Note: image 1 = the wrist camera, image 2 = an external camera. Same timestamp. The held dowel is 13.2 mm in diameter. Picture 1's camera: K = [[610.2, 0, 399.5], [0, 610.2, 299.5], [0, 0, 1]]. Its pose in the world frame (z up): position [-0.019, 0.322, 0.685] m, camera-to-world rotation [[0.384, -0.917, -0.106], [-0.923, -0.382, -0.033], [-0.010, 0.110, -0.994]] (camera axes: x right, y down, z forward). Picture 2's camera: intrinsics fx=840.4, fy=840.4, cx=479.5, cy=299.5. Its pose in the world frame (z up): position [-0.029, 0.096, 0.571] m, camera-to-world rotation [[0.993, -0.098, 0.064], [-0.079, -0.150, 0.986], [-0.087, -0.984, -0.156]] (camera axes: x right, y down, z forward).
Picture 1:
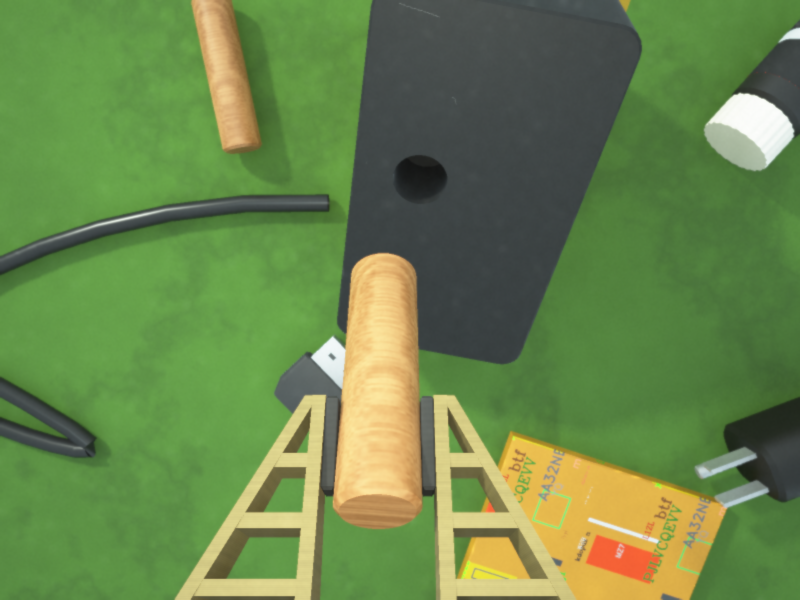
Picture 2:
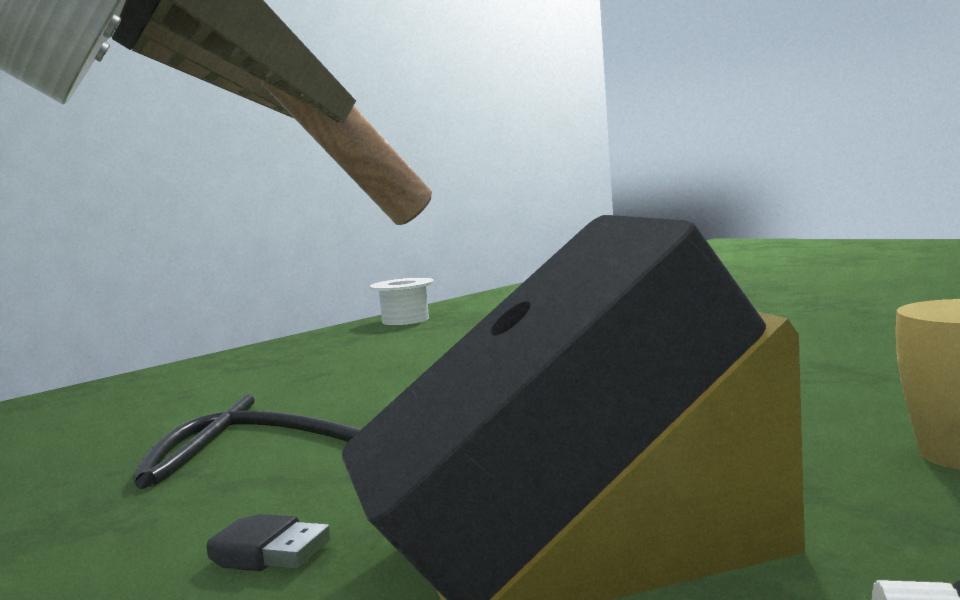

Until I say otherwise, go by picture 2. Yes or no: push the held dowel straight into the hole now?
No. Swing the held dowel's back end 3.2° right and 7.7° farther from the camera, pivoting on its leading end. Move the held dowel 1.0 mm right and 3.8 mm closer to the camera. Then guide it straight in.
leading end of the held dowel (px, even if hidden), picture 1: [383, 274]
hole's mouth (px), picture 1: [420, 180]
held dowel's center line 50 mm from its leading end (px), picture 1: [377, 508]
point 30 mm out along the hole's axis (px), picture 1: [407, 249]
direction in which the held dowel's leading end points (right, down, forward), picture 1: [0.00, -0.72, 0.70]
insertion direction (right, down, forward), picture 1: [0.11, -0.65, 0.75]
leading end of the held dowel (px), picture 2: [415, 209]
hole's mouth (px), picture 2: [510, 318]
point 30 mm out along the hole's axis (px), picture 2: [442, 236]
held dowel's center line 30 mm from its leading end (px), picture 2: [337, 125]
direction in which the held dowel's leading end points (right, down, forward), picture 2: [0.63, 0.66, 0.41]
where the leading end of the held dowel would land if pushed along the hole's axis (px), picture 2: [505, 317]
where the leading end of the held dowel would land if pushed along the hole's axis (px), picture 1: [404, 178]
